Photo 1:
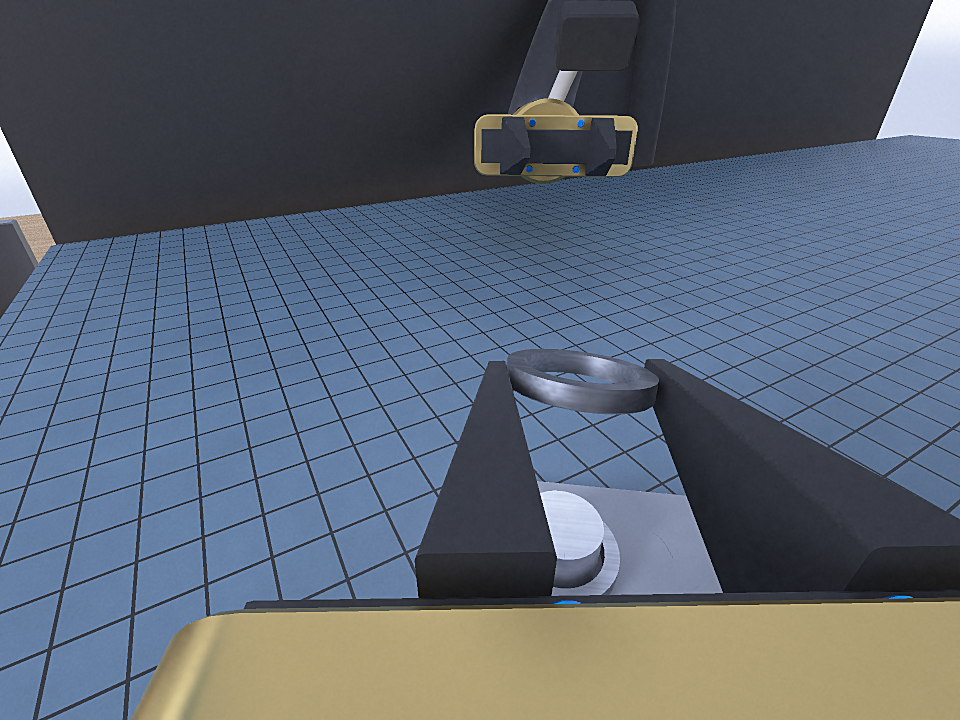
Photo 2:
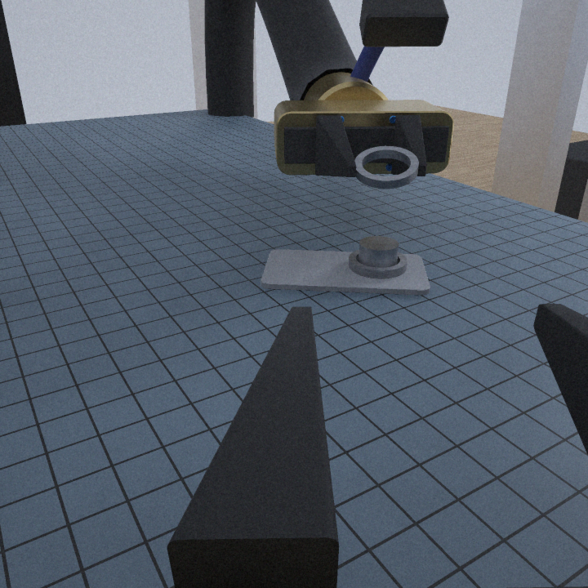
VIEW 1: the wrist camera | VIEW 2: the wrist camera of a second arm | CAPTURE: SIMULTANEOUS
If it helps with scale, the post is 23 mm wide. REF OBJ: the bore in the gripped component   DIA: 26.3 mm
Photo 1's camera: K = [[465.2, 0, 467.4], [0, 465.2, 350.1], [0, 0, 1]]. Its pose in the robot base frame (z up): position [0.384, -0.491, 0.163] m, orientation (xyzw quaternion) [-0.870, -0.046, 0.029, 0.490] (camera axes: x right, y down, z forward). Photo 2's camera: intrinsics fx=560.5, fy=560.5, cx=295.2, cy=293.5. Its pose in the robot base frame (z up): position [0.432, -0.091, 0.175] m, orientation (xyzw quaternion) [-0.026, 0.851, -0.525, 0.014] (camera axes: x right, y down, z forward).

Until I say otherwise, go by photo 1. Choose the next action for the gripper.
Swing the gripped component's back end 19 degrees to the near side, pivoting on its lower end. Move the gripped component 3.5 mm to the near side. Then guide it straight on.

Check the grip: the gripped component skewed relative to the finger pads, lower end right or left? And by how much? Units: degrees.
left, 6 degrees

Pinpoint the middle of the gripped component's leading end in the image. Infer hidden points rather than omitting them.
(577,387)

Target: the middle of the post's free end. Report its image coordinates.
(561,522)

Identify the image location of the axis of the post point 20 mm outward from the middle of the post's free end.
(569,470)

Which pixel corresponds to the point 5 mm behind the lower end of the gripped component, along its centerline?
(580,367)

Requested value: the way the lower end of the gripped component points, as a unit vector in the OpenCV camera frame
[-0.09, 0.97, 0.23]

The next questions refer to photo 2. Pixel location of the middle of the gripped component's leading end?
(385,171)

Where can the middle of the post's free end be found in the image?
(379,243)

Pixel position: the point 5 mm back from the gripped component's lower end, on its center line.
(386,163)

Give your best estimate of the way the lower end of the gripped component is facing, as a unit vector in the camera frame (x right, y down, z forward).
[0.08, 0.71, 0.71]

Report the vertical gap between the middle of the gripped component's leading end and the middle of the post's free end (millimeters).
43.6 mm

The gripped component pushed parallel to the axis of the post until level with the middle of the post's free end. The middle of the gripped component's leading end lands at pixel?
(380,245)

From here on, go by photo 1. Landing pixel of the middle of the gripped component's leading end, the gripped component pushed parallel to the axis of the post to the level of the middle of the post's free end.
(559,511)
